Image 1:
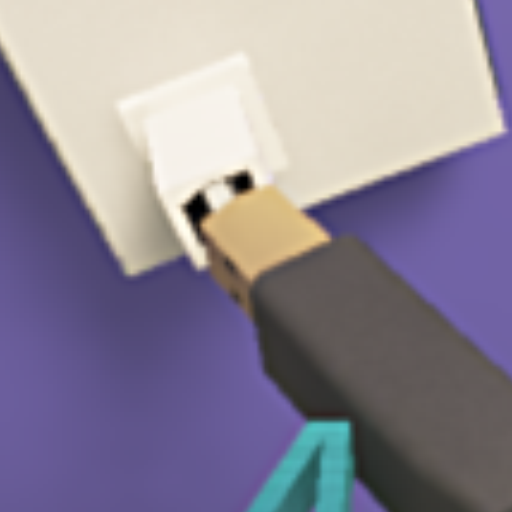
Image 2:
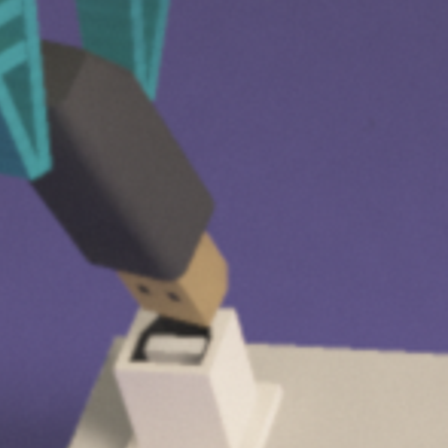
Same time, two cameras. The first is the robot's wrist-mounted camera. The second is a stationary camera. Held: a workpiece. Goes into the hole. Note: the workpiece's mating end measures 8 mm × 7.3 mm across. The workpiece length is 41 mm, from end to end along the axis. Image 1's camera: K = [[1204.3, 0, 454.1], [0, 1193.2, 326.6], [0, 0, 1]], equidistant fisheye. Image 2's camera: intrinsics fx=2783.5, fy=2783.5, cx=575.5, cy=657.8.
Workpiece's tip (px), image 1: [239, 232]
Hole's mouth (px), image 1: [226, 212]
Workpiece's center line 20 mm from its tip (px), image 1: [360, 357]
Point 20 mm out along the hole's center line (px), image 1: [264, 354]
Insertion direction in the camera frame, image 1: [-0.30, -0.67, 0.68]
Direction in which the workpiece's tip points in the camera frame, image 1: [-0.59, -0.55, 0.59]
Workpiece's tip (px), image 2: [190, 289]
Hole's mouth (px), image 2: [174, 339]
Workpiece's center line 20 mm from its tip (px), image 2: [122, 190]
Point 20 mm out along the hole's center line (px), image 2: [130, 196]
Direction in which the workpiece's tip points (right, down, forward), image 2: [0.21, 0.37, 0.91]
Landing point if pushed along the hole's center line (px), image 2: [208, 350]
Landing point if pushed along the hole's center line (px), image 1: [223, 175]
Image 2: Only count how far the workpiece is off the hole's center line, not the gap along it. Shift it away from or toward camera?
Away
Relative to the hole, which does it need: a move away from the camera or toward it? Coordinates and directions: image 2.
away
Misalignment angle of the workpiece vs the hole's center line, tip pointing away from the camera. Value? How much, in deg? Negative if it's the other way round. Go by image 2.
+16
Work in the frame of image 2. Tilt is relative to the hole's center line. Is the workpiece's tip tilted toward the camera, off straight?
No.
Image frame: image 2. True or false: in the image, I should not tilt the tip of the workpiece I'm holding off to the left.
False
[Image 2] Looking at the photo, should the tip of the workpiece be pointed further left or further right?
It should be pointed further left.
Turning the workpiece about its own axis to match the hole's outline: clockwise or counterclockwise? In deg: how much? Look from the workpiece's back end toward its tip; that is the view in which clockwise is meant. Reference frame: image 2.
12° counterclockwise
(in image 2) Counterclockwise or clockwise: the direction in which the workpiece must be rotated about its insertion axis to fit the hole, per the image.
counterclockwise
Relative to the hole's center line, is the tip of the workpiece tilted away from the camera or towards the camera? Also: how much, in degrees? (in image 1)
0°
